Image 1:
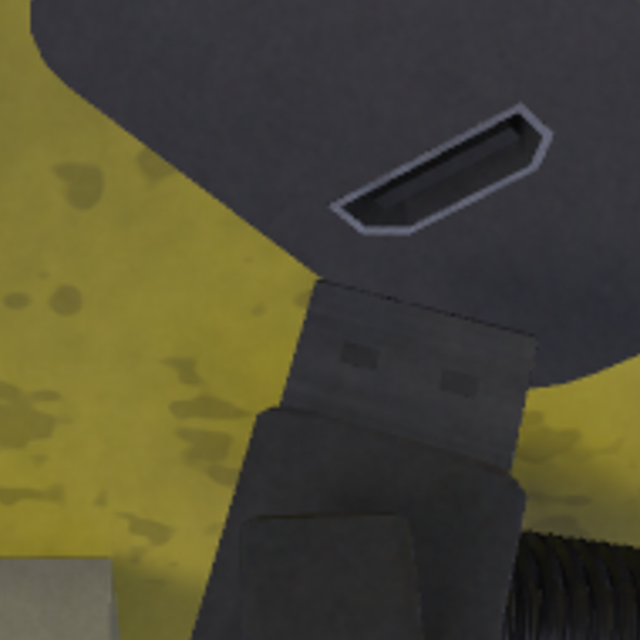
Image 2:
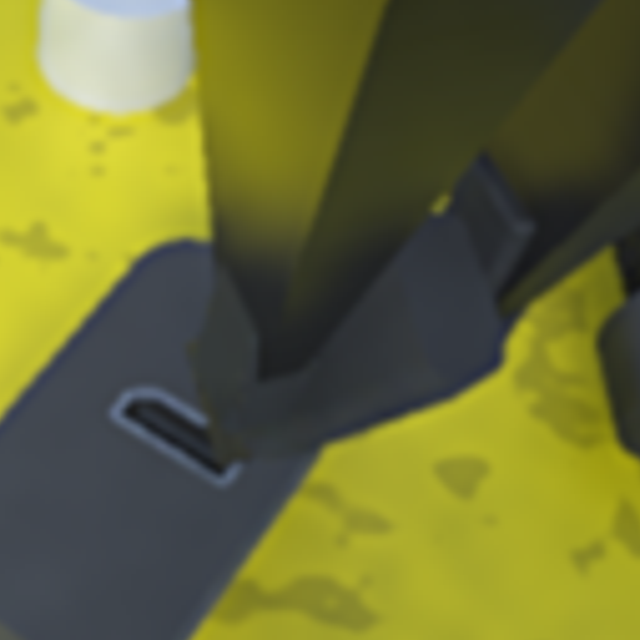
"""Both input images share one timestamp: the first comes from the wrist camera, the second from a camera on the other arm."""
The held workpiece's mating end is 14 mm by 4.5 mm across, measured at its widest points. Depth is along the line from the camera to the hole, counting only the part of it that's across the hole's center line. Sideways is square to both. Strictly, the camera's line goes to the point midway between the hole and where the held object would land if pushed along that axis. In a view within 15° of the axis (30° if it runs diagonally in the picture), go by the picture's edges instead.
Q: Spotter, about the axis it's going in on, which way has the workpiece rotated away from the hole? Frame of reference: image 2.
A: Clockwise
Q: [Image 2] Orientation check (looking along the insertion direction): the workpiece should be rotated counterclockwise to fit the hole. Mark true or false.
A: True
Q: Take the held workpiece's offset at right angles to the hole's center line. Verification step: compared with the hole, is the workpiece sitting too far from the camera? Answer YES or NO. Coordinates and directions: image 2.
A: NO
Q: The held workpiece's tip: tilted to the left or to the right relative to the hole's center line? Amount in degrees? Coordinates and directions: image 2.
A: left, 24°
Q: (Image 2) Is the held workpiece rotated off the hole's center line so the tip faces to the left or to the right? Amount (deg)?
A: left, 24°
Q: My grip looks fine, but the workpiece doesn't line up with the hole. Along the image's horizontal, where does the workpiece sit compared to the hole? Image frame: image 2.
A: To the right of it.
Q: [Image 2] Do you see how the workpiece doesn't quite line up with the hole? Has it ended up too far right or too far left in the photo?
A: It's ended up too far right.
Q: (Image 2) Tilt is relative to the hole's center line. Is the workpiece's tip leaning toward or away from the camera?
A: It's leaning away from the camera.
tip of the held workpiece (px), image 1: x=425, y=317
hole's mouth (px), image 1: x=447, y=178
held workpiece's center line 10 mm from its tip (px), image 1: x=387, y=471
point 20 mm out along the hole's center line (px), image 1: x=493, y=444
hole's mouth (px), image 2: x=180, y=432
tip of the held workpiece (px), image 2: x=217, y=404
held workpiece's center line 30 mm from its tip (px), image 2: x=396, y=320
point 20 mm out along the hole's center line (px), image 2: x=208, y=337
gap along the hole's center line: 10 mm
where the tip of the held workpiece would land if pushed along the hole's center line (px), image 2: x=203, y=447
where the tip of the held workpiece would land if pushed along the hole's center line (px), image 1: x=408, y=198
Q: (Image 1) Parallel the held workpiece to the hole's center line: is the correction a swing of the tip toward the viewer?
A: no
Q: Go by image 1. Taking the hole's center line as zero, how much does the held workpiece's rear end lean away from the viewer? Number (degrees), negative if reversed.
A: +14
